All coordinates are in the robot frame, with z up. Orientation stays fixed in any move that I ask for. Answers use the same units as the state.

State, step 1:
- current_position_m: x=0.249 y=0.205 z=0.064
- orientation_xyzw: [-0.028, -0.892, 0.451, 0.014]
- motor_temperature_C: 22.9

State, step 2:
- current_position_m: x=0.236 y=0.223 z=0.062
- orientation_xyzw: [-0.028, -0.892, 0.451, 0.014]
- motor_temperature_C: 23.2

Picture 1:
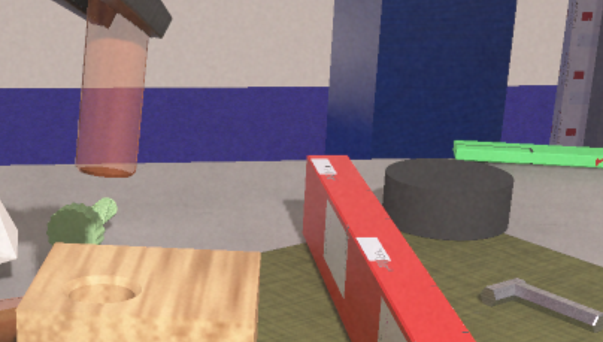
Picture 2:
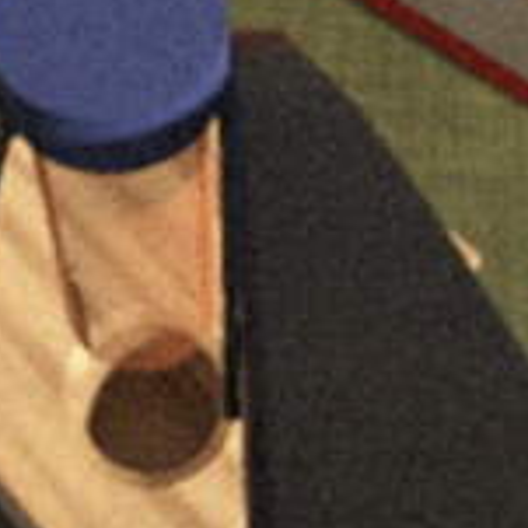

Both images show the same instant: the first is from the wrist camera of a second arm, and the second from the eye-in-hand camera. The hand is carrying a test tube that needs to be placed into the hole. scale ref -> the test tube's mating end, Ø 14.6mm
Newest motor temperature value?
23.2 C
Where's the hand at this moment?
x=0.236 y=0.223 z=0.062
